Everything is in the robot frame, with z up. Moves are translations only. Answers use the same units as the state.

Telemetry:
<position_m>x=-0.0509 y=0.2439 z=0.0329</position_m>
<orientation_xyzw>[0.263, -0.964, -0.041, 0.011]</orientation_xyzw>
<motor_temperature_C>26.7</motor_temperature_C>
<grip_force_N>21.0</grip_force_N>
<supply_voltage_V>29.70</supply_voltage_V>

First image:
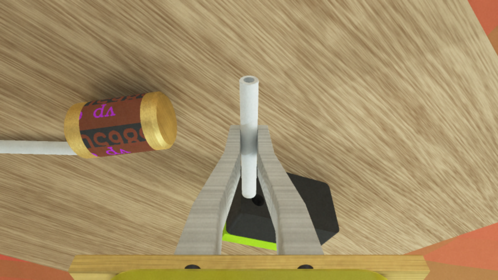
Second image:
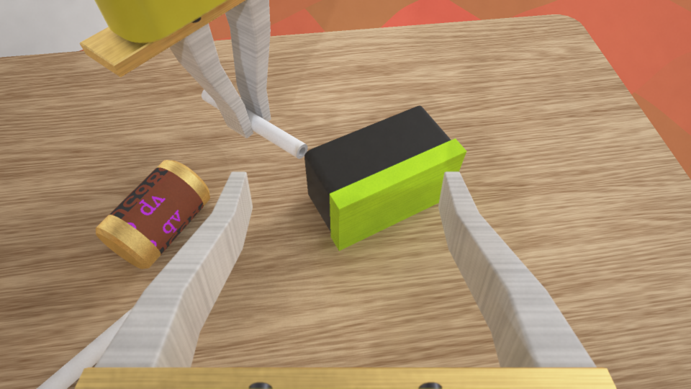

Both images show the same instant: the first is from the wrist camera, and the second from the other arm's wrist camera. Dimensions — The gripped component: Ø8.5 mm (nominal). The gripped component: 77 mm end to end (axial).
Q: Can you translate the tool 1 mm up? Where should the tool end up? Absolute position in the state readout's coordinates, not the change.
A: x=-0.0509 y=0.2439 z=0.0339
